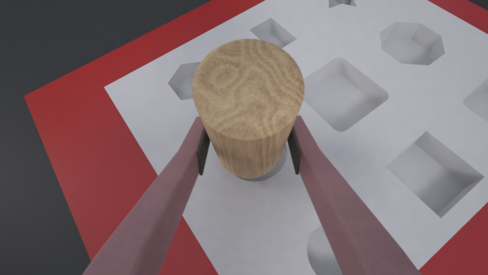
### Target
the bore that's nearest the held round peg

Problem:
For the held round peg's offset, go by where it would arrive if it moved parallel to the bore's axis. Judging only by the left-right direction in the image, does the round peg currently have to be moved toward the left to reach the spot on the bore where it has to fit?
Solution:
No
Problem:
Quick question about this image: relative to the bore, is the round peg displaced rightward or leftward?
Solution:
It's displaced leftward.
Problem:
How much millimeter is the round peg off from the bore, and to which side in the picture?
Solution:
2.7 mm to the left
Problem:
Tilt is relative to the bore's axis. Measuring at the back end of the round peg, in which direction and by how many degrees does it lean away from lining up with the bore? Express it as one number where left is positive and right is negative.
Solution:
-2°
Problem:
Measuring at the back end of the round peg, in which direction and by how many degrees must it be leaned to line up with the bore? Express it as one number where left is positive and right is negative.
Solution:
+2°
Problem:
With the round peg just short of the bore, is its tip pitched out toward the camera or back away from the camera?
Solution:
Back away from the camera
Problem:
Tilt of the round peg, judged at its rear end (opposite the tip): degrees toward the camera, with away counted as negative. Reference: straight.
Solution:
11°
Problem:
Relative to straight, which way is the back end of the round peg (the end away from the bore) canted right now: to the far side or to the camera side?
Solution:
Camera side
